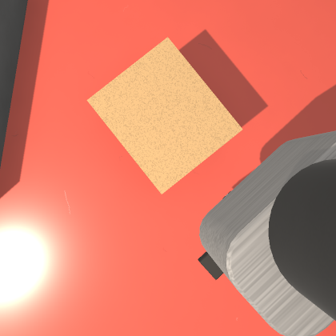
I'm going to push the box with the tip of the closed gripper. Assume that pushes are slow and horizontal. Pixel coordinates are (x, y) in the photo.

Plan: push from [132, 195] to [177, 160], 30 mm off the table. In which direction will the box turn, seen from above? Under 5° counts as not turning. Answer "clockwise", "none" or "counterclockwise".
counterclockwise
